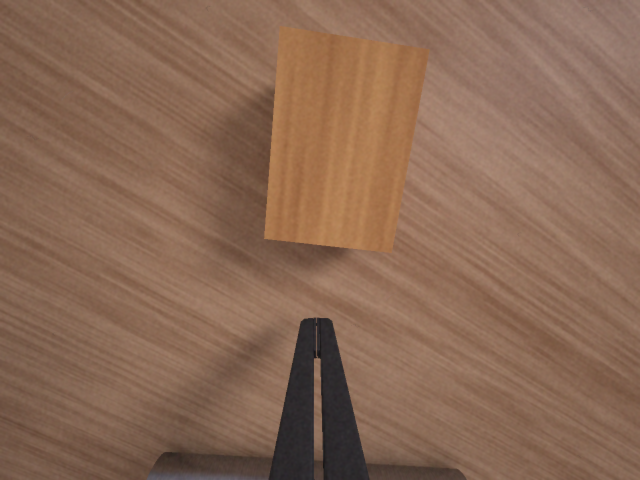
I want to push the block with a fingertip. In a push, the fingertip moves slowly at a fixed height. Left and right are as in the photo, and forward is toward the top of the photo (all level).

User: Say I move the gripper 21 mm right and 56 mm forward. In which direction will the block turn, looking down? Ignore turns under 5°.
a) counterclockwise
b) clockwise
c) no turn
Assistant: a

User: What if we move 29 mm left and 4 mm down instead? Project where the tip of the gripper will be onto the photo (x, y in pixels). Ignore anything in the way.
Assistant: (252, 317)

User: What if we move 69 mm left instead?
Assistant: (155, 323)

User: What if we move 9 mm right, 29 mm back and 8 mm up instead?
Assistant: (338, 393)

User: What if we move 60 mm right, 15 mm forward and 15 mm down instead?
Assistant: (437, 276)

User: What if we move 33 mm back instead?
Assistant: (316, 386)
